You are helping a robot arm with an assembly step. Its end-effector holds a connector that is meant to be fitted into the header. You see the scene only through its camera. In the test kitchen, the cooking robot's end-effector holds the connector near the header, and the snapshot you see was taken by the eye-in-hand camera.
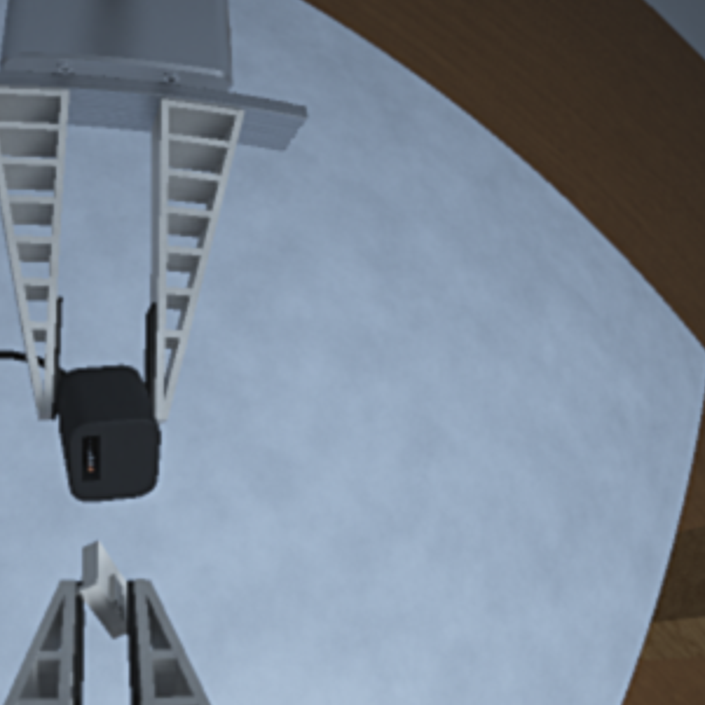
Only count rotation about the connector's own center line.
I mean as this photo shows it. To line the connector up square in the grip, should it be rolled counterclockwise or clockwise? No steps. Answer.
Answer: Clockwise
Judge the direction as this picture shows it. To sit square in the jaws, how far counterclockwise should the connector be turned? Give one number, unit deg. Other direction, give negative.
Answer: -28
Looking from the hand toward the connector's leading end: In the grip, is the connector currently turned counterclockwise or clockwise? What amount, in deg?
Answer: Counterclockwise, 28°
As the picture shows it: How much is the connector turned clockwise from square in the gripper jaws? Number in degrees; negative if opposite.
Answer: -28
